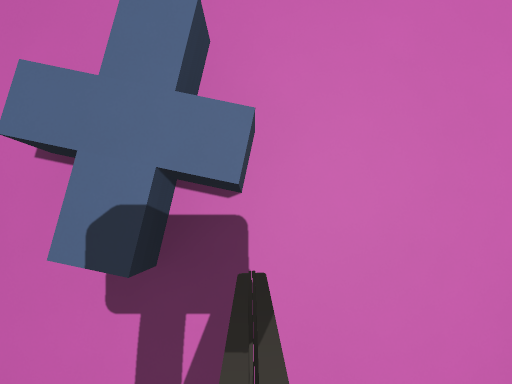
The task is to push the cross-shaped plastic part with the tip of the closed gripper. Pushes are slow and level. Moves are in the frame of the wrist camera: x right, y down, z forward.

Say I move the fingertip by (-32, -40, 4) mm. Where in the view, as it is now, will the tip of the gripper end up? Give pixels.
(149, 148)

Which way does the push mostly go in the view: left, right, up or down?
up

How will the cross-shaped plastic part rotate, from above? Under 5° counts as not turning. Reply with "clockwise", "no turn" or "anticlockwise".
no turn
